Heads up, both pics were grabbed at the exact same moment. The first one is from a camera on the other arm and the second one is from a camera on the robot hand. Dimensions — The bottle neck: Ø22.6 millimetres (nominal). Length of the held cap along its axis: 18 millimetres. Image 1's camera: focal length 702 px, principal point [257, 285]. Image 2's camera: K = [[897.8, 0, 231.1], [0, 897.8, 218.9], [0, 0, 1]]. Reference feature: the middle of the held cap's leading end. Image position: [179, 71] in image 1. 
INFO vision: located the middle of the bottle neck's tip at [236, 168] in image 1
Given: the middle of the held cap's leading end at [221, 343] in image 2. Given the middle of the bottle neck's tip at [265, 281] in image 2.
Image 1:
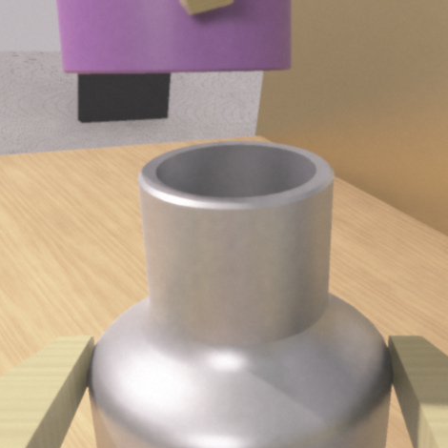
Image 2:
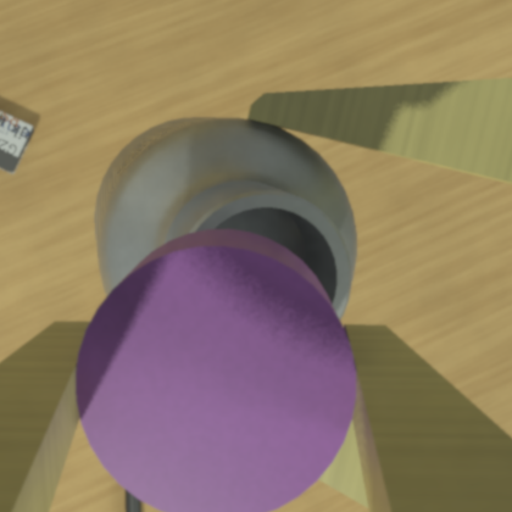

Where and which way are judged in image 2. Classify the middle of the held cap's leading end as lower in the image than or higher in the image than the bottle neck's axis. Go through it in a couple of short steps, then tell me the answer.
Leading end at [221, 343], bottle neck at [265, 281]
Gap along the axis ≈ 9.9 mm
Pushed straight on, it lands at [209, 323]
Its miss has a component of 40.5 px toward the bottom of the picture
Scale that way ≈ 7.93 px/mm
Offset = 40.5 / 7.93 = 5.1 mm
Final answer: Lower

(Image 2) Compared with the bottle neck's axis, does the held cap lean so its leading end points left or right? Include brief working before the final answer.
Leading end at [221, 343]
10 mm back along its center line: [218, 365]
If it were straight, that would be at [236, 368]
The difference has a component of 18.0 px left
At about 9.71 px/mm, that's 18.0 / 9.71 = 1.9 mm
Its rear end leans asin(1.9 / 10) = 11° that way, so its leading end points right
Final answer: Right

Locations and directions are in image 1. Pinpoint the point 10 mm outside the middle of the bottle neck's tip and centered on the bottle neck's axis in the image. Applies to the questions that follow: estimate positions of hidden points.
[234, 80]

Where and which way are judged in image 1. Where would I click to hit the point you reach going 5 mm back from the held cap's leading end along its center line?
[177, 25]

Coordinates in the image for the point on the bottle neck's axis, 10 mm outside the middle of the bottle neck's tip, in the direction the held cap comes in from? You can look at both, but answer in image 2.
[282, 297]

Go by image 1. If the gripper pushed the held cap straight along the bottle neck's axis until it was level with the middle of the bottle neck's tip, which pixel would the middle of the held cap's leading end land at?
[183, 153]
